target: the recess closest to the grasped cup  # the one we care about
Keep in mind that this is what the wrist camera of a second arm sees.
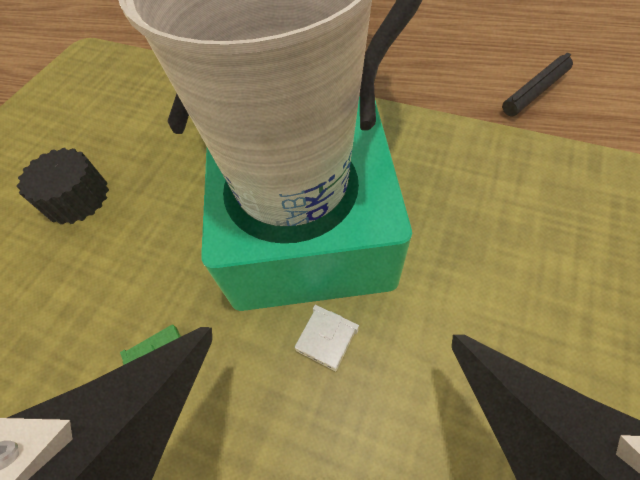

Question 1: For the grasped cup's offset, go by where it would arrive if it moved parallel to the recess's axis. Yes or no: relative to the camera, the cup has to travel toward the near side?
Yes
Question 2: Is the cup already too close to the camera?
No
